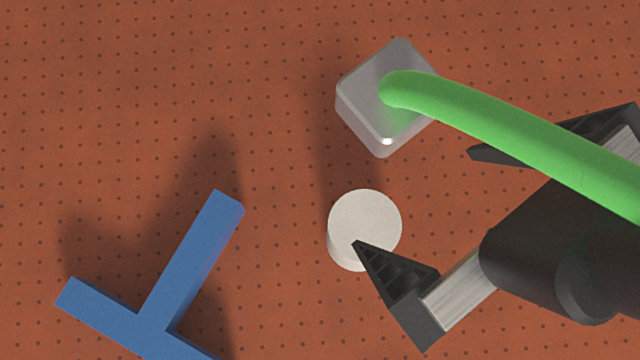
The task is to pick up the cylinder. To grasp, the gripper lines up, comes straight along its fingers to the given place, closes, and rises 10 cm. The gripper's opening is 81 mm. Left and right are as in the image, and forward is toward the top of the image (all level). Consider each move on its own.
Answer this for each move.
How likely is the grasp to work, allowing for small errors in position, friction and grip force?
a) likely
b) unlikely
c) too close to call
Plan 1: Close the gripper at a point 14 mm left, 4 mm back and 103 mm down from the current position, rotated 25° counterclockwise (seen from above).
a
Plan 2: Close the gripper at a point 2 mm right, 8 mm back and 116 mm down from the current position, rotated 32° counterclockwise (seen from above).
b
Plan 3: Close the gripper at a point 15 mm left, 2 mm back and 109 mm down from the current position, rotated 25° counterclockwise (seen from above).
a
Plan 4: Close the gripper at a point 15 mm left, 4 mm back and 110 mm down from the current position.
a
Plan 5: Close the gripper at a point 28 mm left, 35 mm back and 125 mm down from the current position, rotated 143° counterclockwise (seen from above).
b
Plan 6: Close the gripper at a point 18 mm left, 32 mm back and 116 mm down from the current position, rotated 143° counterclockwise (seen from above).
c
